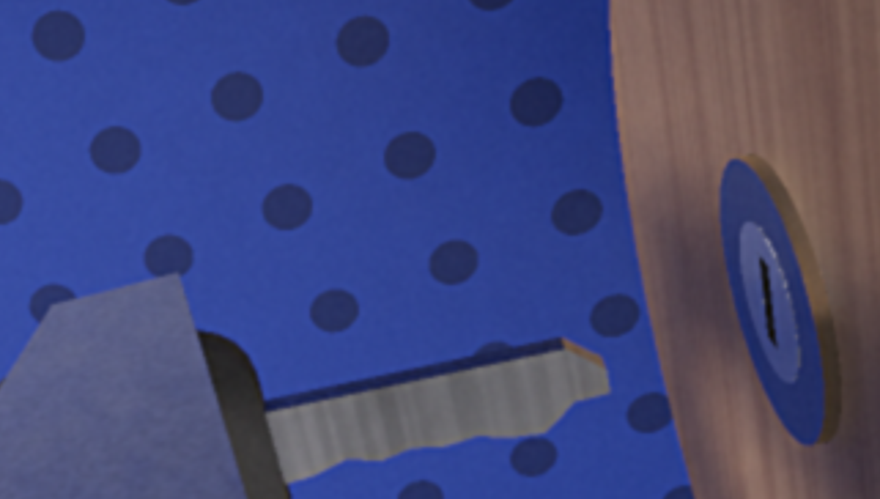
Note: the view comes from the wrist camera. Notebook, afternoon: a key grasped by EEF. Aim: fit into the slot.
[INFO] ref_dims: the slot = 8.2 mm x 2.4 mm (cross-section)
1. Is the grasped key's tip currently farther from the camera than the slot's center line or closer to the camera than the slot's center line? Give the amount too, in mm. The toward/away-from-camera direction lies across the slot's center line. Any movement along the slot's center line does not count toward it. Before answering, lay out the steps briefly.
Tip at [605, 374], slot at [768, 302]
Gap along the axis ≈ 14.3 mm
Pushed straight in, it lands at [775, 333]
Its miss has a component of 1.2 px farther from the camera
Scale that way ≈ 2.92 px/mm
Offset = 1.2 / 2.92 = 0.4 mm
Final answer: 0.4 mm farther
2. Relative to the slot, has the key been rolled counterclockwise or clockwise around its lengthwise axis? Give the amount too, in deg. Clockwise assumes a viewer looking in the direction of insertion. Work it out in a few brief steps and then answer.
Across its tip, its midline runs from [603, 363] to [607, 386]
Matched to the slot, that would run from [603, 363] to [607, 386]
So it's rolled about 0°
Final answer: 0 deg
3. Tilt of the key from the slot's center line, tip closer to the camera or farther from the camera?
Closer
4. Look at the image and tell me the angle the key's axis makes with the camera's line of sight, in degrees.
85
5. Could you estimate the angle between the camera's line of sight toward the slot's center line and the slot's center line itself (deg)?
77
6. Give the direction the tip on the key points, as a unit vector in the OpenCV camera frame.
[0.96, -0.21, -0.20]
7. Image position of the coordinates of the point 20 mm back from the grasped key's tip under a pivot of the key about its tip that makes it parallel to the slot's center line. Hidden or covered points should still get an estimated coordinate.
[375, 430]
